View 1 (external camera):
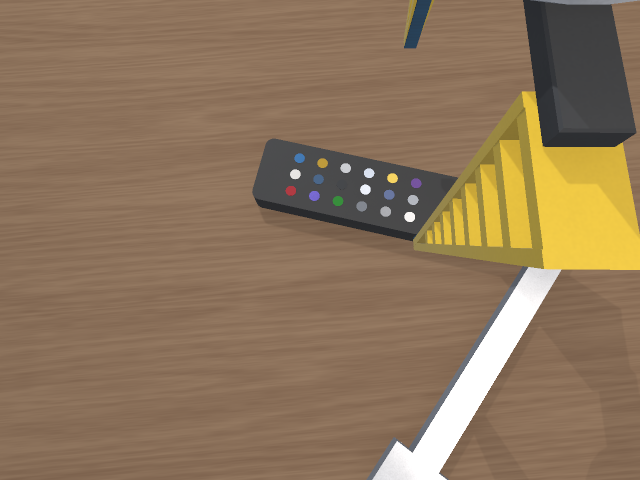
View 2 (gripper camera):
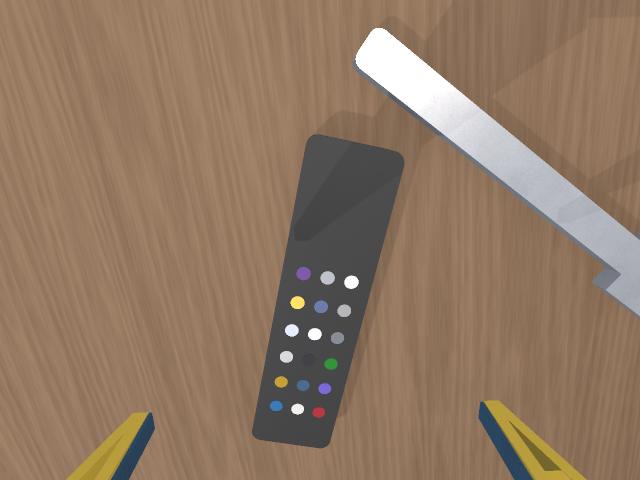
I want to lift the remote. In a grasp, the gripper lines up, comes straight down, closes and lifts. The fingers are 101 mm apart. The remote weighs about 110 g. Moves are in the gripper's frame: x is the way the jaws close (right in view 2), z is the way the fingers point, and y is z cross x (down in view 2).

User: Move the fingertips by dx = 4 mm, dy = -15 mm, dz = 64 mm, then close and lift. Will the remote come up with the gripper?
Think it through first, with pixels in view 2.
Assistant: Open fingertips: (214, 287) and (429, 282)
Their height above the table: 27 mm
Way in: clear.
Between the pads: nothing. They close 8 mm short of it.
Answer: No
